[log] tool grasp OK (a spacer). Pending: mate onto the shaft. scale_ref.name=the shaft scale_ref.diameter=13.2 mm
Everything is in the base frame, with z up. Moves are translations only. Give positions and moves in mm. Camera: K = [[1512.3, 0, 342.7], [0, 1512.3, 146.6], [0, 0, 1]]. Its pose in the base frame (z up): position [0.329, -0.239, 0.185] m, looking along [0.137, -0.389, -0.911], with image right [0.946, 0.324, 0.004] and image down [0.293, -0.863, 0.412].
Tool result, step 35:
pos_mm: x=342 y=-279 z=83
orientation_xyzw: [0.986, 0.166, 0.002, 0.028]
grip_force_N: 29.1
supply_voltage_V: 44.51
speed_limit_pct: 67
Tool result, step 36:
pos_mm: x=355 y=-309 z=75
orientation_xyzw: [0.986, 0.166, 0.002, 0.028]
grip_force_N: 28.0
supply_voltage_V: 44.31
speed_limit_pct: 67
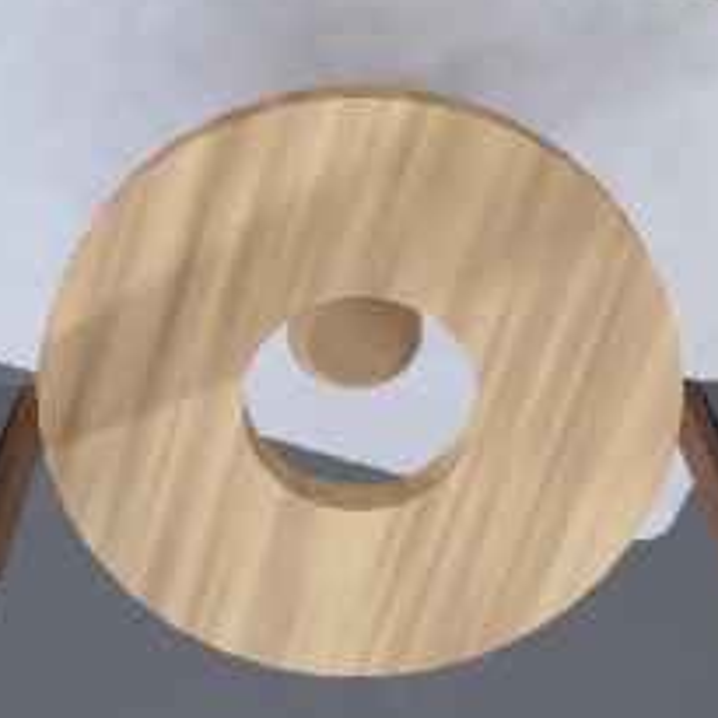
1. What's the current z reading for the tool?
75 mm
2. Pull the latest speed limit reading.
67%
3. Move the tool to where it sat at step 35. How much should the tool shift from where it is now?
x=-13 y=30 z=8
